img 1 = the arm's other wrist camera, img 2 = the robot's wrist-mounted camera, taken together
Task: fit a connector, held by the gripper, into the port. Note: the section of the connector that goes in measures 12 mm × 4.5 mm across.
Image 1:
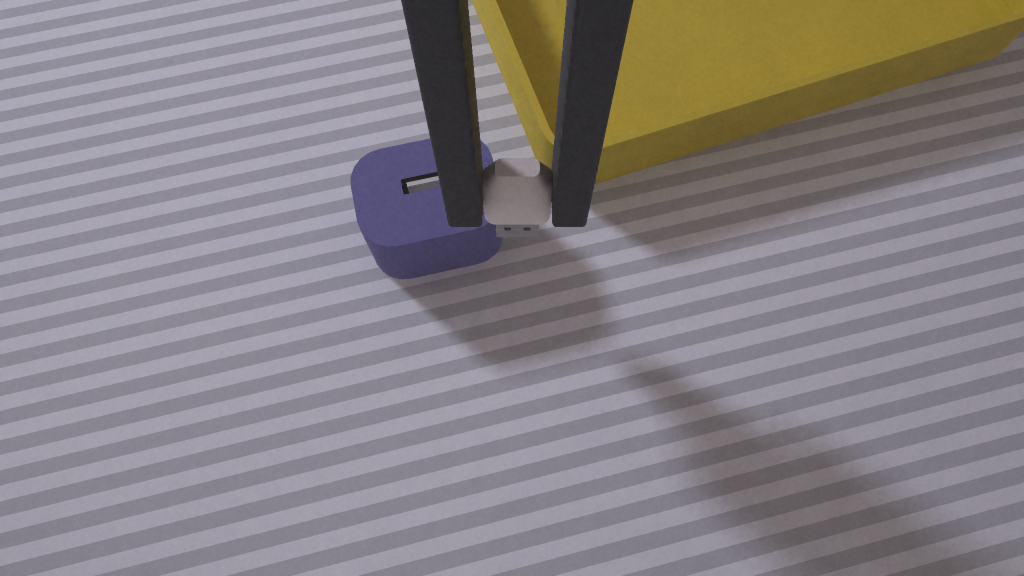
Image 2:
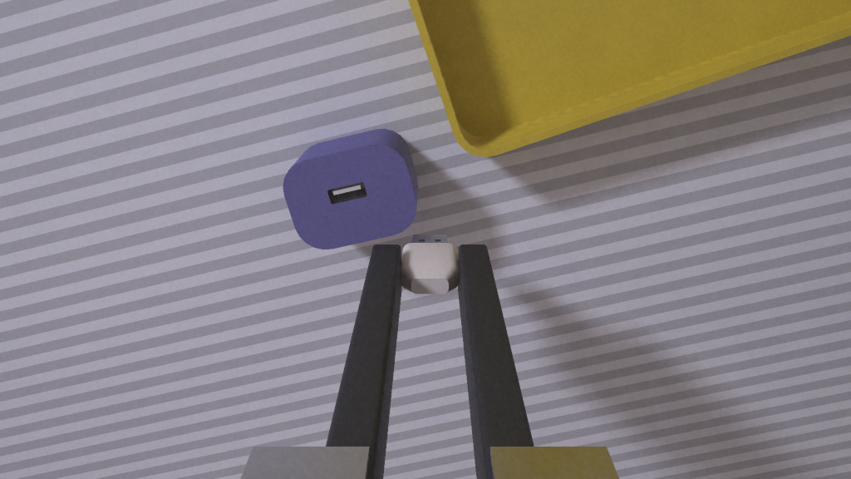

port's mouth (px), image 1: [423, 182]
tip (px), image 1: [517, 230]
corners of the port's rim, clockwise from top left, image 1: [400, 179], [442, 170], [445, 185], [403, 194]
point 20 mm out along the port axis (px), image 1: [414, 147]
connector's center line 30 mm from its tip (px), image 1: [517, 179]
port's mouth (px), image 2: [347, 193]
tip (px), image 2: [429, 240]
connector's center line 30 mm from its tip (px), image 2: [429, 277]
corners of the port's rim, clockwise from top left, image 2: [326, 190], [363, 181], [367, 196], [331, 204]
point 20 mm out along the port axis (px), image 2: [338, 212]
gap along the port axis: 2 mm
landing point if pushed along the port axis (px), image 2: [429, 238]
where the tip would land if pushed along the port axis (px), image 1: [517, 233]
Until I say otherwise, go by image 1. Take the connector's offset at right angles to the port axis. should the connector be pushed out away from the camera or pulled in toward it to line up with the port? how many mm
pushed out away from the camera, 20 mm
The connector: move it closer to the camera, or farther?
Farther
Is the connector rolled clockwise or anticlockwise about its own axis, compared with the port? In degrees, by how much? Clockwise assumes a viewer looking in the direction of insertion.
clockwise, 13°
